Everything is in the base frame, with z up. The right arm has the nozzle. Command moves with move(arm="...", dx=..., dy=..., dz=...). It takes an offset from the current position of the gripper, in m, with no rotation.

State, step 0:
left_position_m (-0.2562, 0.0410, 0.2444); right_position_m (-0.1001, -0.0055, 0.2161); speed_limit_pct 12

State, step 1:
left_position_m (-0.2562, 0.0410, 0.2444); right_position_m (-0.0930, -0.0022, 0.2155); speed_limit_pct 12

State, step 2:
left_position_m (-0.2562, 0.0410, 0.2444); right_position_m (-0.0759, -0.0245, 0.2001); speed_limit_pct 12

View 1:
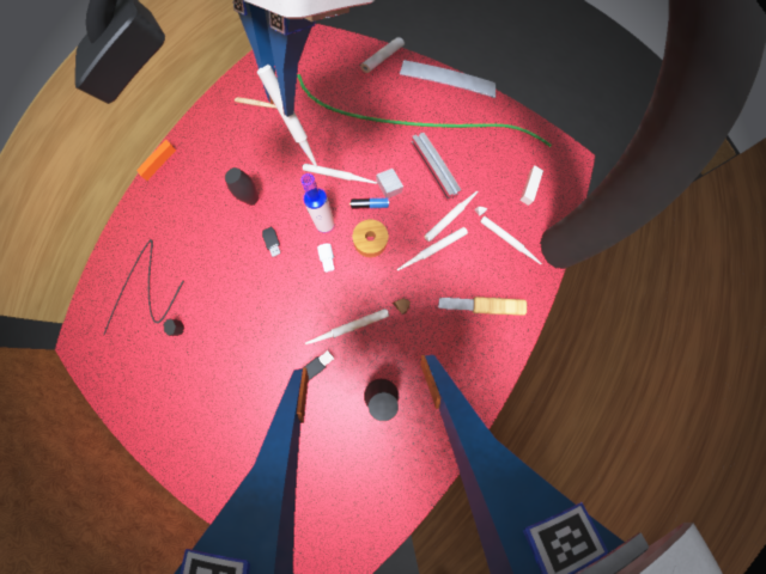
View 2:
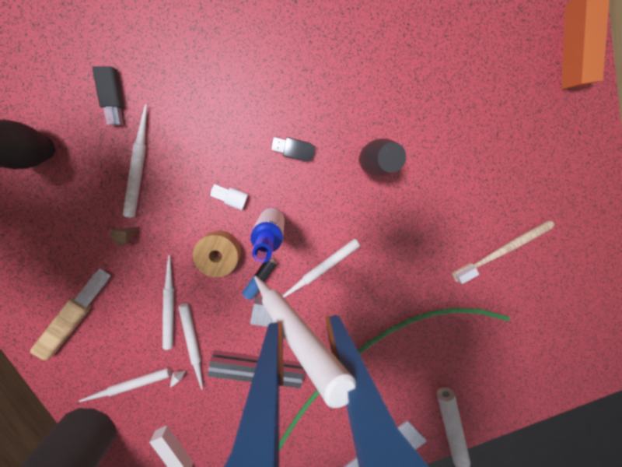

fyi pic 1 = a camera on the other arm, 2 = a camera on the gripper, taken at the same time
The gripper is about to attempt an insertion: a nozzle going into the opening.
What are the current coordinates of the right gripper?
(-0.0759, -0.0245, 0.2001)
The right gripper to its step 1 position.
move(arm="right", dx=-0.0171, dy=0.0223, dz=0.0154)
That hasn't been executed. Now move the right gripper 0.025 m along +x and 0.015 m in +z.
move(arm="right", dx=0.0250, dy=0.0000, dz=0.0150)
